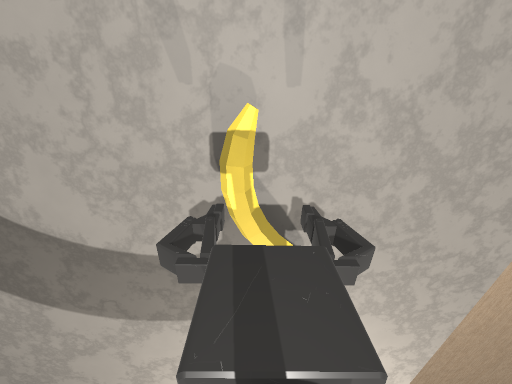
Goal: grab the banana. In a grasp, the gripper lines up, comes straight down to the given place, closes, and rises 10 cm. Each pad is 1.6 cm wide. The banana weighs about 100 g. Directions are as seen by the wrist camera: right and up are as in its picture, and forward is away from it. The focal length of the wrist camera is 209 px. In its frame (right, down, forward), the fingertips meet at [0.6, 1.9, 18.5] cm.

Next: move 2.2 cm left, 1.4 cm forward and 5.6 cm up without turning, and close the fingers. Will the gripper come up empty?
No.

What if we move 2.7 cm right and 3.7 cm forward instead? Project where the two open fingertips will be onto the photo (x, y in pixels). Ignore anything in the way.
[255, 209] and [319, 210]

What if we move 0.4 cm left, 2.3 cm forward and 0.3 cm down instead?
[224, 213] and [292, 214]

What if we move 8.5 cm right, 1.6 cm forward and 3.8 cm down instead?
[315, 250] and [386, 251]
